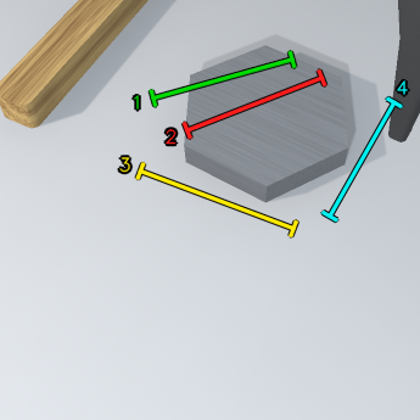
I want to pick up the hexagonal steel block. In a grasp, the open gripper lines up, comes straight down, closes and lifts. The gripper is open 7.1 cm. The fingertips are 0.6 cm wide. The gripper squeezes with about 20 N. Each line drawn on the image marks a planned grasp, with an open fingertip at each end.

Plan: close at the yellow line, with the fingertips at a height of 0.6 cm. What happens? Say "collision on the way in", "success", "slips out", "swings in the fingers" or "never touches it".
never touches it
